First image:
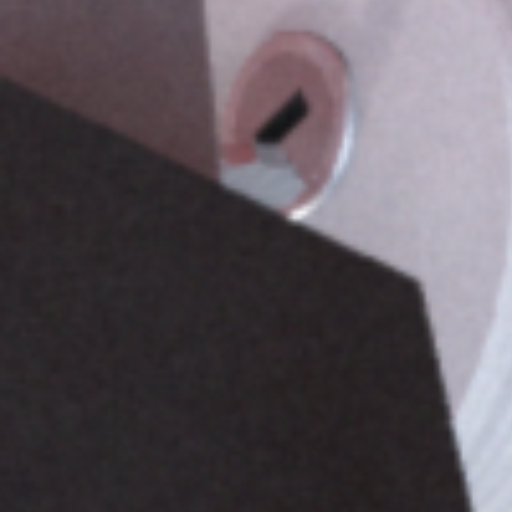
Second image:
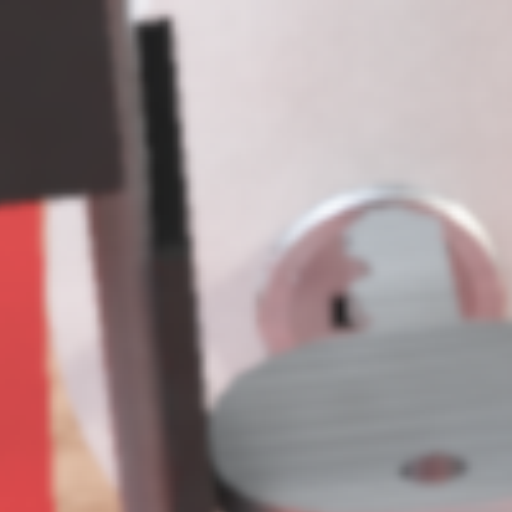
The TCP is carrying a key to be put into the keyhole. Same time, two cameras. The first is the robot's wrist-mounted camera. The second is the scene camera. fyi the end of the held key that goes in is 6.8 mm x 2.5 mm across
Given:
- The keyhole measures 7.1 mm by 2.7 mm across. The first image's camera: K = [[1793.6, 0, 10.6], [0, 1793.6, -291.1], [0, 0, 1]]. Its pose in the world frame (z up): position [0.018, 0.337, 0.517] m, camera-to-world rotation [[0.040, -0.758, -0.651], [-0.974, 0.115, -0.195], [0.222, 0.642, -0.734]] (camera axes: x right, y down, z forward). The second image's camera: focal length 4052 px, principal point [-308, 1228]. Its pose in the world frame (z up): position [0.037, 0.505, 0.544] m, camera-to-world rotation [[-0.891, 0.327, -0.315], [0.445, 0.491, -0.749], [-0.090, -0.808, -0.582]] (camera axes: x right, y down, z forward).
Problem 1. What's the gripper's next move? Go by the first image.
Roll the key 3.7° clockwise, as seen from its back end. Shift the key 4.9 mm toward the top of the picture and 4.6 mm away from the viewer. Then slide it straight in.
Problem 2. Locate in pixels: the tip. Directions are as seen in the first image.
[292, 184]
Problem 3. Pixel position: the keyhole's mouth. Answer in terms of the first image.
[282, 123]
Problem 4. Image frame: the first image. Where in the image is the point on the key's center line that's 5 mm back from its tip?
[248, 175]
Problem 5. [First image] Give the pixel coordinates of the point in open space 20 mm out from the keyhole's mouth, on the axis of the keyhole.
[103, 83]
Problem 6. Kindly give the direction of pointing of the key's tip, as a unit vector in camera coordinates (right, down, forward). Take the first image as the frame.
[0.82, 0.28, 0.50]
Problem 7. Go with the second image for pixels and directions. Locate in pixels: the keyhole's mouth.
[381, 309]
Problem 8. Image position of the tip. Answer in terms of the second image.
[386, 226]
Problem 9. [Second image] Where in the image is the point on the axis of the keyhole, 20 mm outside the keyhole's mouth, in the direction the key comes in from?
[403, 434]
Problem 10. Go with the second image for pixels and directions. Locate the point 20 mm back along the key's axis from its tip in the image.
[408, 348]
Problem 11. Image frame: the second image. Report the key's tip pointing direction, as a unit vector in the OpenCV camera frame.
[0.07, -0.59, 0.81]
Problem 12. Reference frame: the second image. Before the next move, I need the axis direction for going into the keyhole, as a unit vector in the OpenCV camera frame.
[0.07, -0.59, 0.81]
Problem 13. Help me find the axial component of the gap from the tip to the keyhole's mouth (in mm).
1.7
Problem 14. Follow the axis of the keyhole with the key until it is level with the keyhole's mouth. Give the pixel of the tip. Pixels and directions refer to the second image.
[384, 216]
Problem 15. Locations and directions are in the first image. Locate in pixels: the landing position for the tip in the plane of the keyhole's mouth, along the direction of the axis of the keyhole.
[307, 187]
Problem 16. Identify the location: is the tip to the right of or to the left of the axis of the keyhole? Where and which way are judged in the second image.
right
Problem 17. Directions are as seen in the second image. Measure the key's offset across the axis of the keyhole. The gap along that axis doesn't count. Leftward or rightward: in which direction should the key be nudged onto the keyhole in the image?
Leftward
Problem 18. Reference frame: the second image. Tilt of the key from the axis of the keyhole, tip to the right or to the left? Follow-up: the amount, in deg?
0.0°
